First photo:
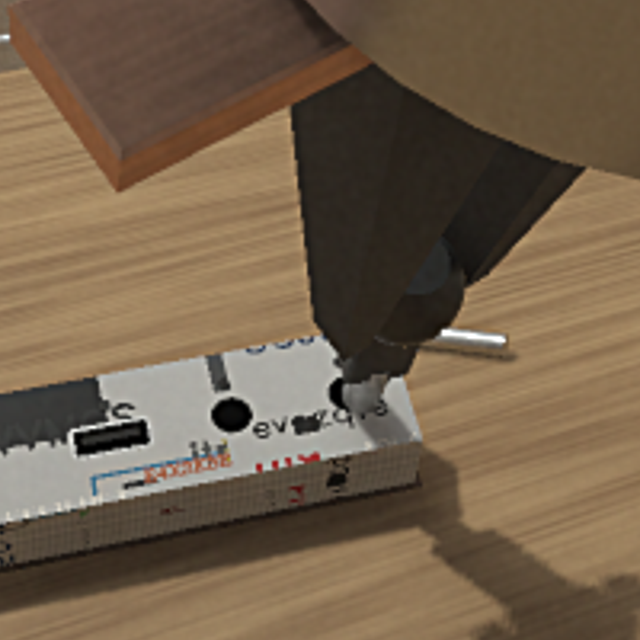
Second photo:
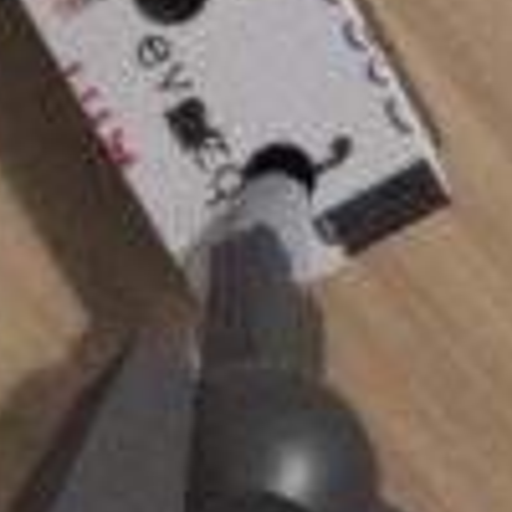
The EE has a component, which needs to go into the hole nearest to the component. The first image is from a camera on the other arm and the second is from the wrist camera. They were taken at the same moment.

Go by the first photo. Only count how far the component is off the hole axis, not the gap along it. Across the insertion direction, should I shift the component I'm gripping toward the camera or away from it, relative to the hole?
I should shift it away from the camera.
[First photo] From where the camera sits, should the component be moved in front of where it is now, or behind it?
behind
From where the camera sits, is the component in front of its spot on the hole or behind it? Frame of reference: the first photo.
in front
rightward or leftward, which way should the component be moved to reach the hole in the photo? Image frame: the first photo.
leftward
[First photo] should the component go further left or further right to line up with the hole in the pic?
further left
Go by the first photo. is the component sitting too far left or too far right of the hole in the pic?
too far right
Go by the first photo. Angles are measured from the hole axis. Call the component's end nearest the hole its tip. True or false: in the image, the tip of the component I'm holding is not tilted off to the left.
False
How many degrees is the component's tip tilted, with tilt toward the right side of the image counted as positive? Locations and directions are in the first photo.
-6°
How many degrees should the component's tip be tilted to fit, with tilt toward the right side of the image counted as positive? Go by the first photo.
6°
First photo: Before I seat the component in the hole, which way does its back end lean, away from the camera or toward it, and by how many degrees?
Toward the camera, by 7 degrees.
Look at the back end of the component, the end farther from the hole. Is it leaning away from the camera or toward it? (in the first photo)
Toward it
